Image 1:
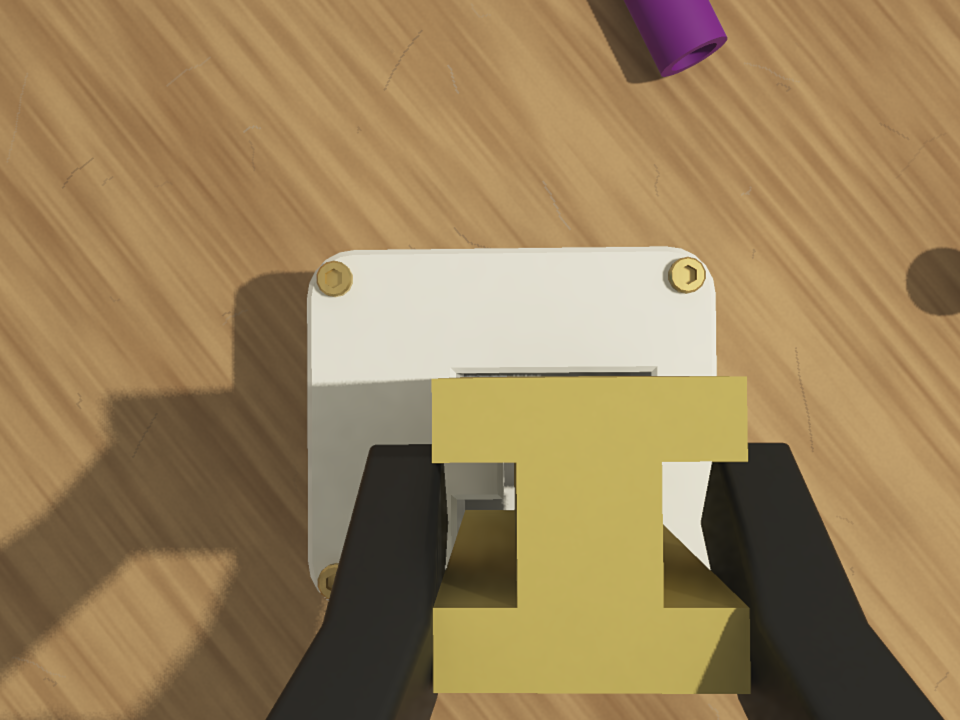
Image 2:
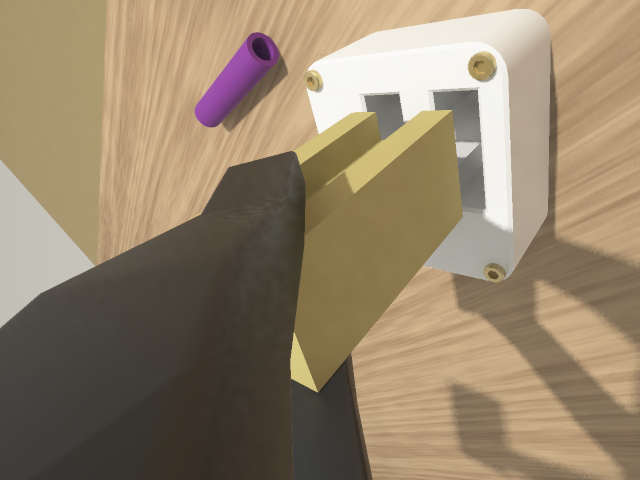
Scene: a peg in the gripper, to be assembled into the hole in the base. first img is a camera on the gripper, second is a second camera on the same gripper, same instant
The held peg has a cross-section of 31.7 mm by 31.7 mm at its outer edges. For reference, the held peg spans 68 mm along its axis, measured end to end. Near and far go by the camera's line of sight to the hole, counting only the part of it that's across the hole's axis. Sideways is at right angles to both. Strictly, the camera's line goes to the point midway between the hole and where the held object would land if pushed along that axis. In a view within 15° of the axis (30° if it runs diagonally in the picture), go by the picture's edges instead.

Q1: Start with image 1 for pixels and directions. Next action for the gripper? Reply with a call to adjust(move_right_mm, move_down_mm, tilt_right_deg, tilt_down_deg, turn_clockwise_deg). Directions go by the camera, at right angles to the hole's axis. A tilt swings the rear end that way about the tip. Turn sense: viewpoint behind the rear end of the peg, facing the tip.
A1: adjust(0.0, 1.3, 0, 0, 0)

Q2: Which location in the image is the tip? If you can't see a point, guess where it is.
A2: [556, 467]

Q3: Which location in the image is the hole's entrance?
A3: [554, 470]

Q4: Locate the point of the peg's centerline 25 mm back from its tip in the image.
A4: [564, 484]

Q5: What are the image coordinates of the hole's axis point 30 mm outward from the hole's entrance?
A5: [563, 491]

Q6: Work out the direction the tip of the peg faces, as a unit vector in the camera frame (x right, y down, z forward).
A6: [0.03, 0.02, 1.00]

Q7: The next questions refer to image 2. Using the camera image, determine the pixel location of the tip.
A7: [406, 163]

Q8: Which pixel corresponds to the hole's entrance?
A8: [422, 153]

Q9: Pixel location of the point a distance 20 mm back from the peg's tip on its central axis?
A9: [369, 197]

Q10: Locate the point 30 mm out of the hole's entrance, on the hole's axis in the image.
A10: [367, 202]

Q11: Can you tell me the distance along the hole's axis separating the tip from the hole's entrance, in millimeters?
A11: 7

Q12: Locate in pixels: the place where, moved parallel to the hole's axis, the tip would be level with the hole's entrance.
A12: [418, 153]

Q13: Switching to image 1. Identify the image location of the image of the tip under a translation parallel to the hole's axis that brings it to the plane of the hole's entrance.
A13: [554, 463]

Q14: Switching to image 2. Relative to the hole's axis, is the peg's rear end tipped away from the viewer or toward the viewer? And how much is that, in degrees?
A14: 0°
